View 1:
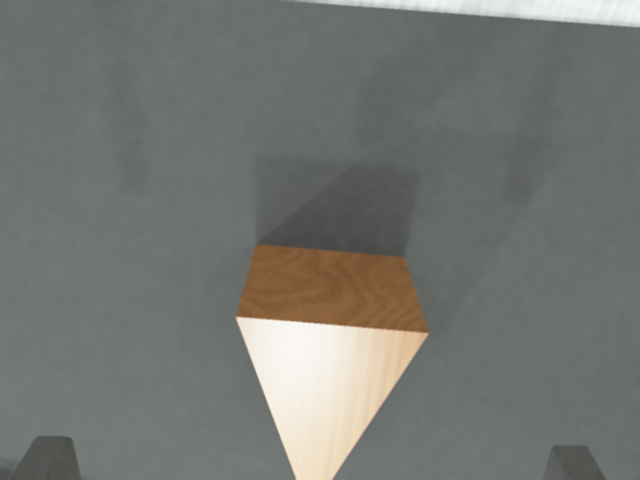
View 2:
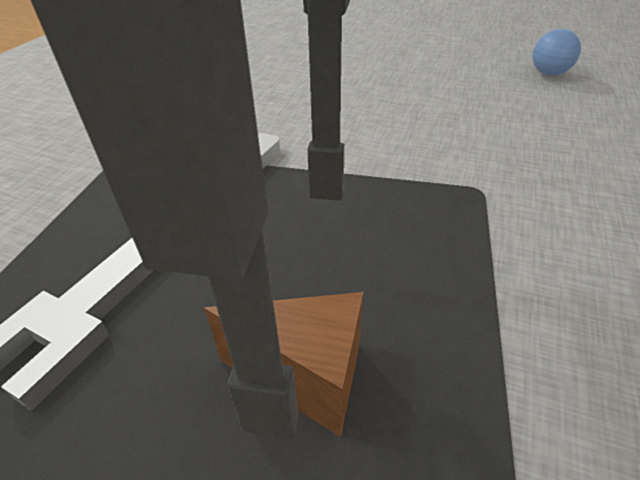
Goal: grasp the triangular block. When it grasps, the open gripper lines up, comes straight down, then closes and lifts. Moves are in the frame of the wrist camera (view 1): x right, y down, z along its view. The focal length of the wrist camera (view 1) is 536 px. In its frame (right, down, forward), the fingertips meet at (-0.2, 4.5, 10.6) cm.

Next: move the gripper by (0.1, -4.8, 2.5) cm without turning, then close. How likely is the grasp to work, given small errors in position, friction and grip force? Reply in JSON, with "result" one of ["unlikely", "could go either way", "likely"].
{"result": "unlikely"}

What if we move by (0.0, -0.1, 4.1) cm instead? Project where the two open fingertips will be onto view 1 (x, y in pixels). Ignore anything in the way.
(146, 395) and (481, 401)

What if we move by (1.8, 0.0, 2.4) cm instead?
(197, 420) and (575, 427)
